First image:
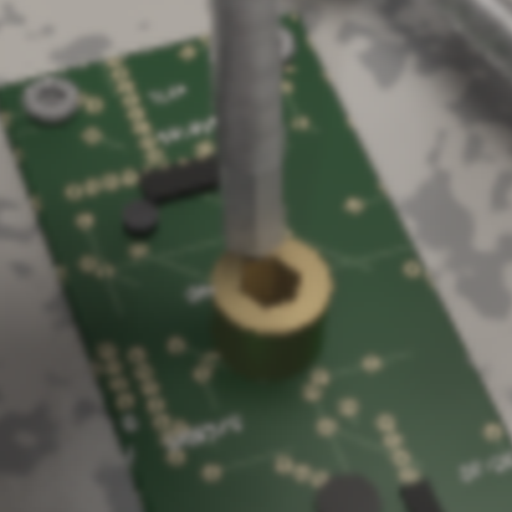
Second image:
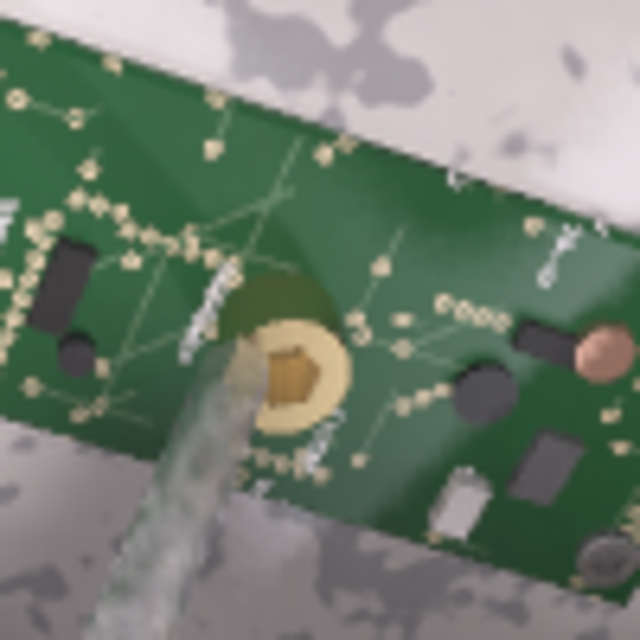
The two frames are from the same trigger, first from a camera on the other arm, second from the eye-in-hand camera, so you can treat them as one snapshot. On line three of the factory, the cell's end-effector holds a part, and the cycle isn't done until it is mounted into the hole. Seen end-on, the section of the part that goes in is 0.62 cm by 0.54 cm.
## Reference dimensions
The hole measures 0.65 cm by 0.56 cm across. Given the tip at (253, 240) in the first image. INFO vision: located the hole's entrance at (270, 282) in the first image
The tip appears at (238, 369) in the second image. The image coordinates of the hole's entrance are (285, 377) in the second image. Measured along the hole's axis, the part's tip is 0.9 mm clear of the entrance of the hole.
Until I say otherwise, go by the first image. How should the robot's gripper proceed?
Tilt the part's rear end 4° right and 15° closer to the camera, pivoting on its tip. Roll it 19° clockwise, as seen from its rear end. Move the part 1.8 mm right and 4.2 mm closer to the camera. Then slide it straight in.
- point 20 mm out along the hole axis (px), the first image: (278, 147)
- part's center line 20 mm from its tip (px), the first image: (246, 63)
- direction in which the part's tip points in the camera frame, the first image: [0.07, 0.82, 0.57]
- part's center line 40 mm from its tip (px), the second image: (150, 585)
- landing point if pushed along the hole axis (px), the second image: (237, 363)
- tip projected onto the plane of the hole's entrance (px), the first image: (253, 246)
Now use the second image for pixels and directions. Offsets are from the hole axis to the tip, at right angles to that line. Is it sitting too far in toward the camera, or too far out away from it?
Too far in toward the camera
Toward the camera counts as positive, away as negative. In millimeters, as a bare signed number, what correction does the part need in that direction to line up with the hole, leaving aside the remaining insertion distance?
-2.3
